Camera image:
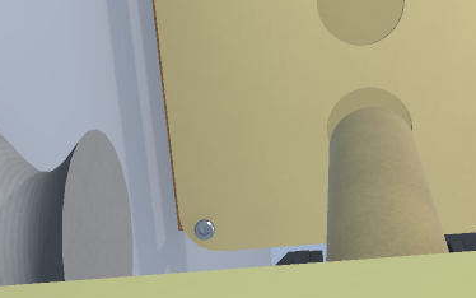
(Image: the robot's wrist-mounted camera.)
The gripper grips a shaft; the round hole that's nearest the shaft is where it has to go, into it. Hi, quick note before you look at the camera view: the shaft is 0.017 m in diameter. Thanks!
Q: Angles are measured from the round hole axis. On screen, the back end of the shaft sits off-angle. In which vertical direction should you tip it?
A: Up

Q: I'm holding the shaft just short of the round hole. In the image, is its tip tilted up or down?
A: Up
